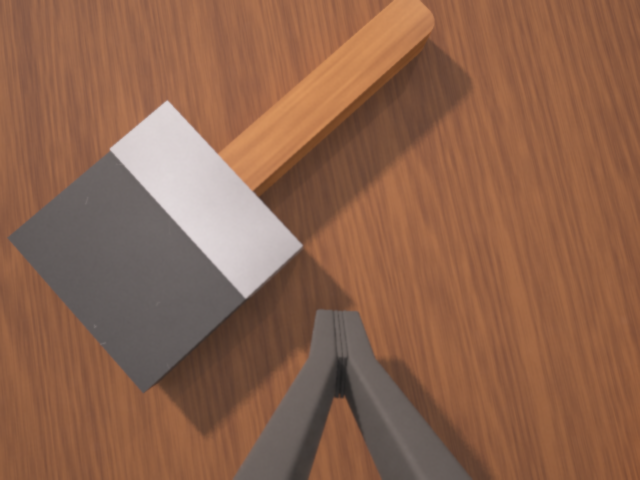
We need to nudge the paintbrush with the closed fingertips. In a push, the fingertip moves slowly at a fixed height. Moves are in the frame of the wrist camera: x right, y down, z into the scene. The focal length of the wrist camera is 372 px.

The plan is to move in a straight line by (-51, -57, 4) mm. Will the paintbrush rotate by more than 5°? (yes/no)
no

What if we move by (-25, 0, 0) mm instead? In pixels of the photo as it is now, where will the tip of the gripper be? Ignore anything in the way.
(263, 328)

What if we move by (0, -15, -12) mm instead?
(338, 290)
